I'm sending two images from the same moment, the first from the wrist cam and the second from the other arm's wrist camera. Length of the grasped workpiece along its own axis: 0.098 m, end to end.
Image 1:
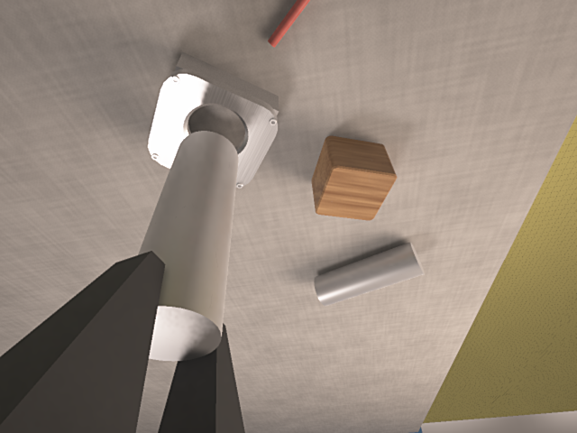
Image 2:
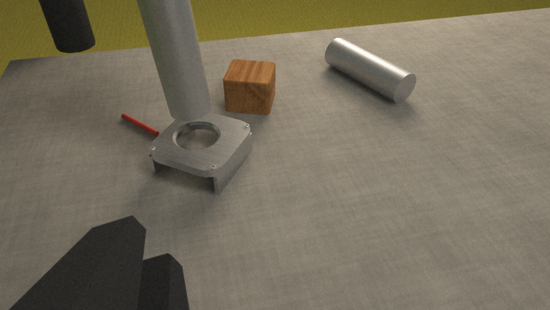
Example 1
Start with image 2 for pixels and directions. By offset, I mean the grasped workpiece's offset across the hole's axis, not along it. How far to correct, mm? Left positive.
-1.2 mm
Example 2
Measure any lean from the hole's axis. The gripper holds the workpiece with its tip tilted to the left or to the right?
The tip is tilted to the right.
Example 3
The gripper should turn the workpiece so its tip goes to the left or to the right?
So the tip goes to the left.
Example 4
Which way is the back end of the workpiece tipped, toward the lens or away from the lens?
Away from the lens
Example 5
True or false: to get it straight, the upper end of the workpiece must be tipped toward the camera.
True
